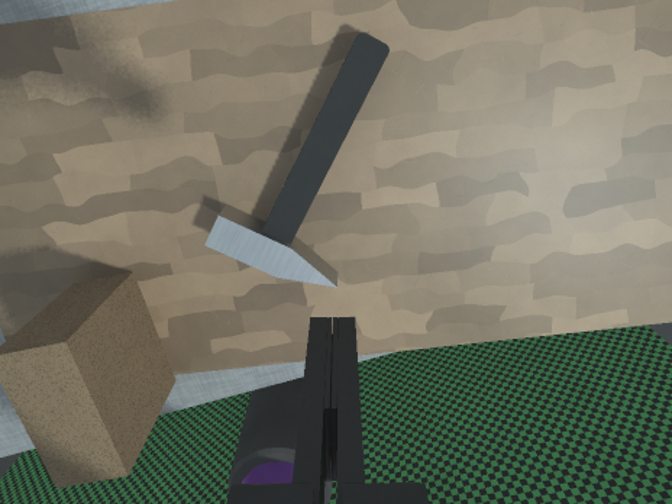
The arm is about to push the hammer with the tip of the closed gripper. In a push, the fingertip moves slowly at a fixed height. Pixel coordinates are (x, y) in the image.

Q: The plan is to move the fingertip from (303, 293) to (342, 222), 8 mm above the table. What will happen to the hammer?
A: It slides, and turns counterclockwise by about 45° (seen from above).
